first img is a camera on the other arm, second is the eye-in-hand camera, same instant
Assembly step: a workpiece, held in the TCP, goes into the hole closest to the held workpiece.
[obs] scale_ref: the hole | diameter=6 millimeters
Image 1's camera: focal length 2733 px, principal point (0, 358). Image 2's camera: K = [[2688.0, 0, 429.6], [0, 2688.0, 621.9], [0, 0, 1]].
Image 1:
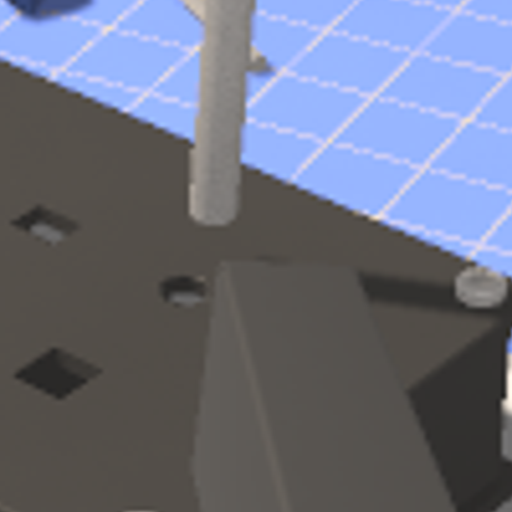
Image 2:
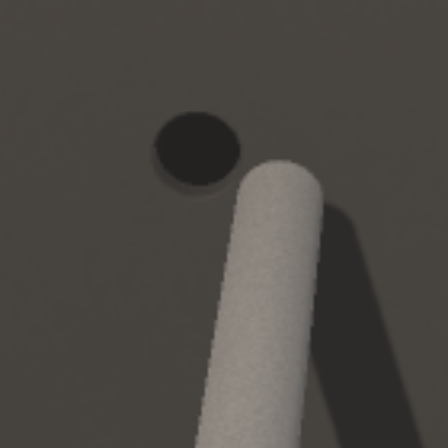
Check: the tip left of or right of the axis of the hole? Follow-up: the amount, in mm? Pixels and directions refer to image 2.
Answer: Right, 5.8 mm
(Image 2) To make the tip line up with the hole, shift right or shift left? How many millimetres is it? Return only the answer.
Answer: Left, 5.8 mm
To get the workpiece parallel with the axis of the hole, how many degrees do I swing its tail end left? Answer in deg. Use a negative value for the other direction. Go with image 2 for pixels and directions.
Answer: -3.0
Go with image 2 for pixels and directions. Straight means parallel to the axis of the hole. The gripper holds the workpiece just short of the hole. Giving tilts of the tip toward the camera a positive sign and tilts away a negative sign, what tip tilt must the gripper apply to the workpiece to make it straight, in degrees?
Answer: -6.0°
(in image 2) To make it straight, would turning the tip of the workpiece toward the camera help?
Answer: No
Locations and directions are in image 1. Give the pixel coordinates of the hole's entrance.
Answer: (184, 289)
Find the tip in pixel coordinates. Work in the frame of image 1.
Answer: (212, 212)
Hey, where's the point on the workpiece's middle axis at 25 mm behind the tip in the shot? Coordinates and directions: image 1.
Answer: (226, 41)
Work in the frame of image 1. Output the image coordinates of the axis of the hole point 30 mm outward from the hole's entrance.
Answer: (185, 73)
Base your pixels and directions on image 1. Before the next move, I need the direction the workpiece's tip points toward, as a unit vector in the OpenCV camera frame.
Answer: [-0.01, 0.75, 0.66]
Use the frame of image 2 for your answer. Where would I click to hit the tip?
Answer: (280, 198)
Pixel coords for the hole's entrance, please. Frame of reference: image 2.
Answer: (197, 156)
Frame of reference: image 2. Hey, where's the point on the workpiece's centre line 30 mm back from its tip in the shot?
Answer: (251, 414)
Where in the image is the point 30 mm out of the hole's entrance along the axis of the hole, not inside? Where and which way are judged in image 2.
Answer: (184, 310)
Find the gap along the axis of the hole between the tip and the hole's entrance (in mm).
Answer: 8.0 mm
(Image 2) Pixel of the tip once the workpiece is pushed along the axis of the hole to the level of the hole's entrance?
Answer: (280, 161)
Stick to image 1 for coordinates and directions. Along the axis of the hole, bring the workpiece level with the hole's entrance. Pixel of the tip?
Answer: (212, 268)
